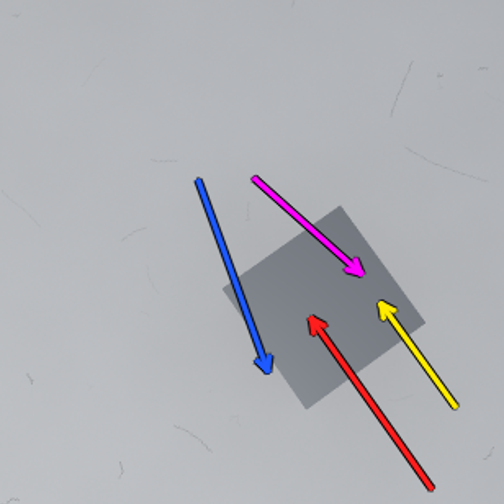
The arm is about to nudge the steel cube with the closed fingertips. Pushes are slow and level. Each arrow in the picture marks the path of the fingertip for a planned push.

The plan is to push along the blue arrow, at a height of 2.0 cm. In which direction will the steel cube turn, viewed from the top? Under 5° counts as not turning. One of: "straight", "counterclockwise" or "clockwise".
counterclockwise
